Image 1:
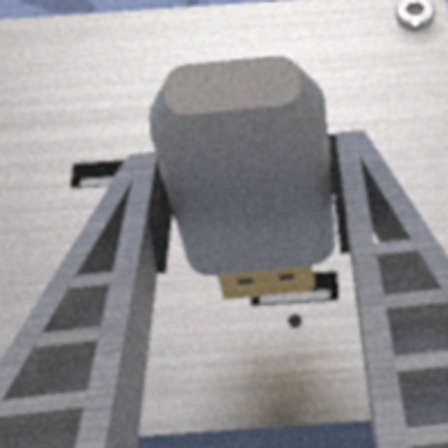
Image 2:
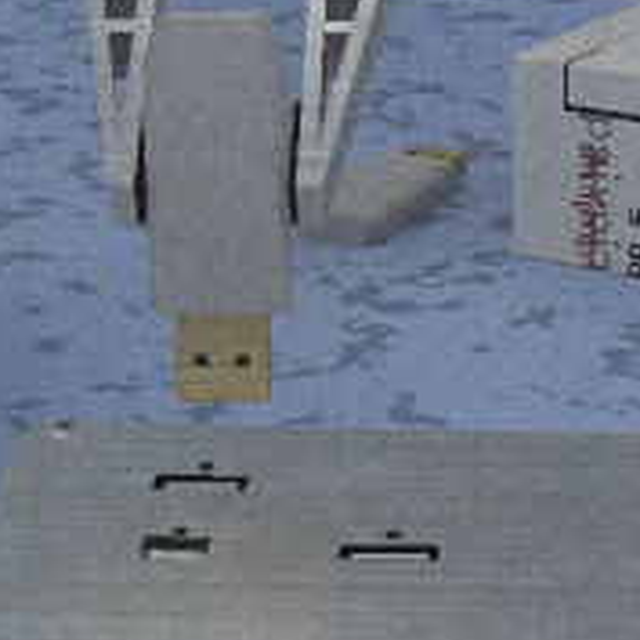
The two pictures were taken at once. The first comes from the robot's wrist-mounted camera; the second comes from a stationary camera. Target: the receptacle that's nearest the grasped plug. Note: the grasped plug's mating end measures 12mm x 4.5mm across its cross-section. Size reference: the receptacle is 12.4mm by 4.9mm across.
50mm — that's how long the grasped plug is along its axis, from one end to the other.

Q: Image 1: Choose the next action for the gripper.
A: Tilt the grasped plug's top 10 deg to the far side, pivoting on its lower end. Twist it 3 deg clockwise, as seen from its top. Shift the grasped plug 3.4 mm right and 4.4 mm to the far side. Then slide it straight in.
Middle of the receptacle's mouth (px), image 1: (294, 288)
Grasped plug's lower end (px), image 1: (267, 280)
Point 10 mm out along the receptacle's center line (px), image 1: (288, 247)
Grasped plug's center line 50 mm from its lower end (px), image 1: (232, 86)
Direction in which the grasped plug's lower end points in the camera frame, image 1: [0.02, 0.55, 0.84]
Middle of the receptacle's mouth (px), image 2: (200, 482)
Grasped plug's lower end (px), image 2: (224, 400)
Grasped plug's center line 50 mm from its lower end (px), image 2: (213, 18)
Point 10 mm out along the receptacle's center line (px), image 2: (197, 411)
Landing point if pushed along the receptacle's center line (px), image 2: (227, 469)
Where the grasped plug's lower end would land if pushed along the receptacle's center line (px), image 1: (274, 319)
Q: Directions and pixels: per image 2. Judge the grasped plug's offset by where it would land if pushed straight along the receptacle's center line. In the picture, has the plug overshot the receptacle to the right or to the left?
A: It has overshot to the right.
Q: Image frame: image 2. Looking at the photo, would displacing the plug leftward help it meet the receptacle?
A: Yes
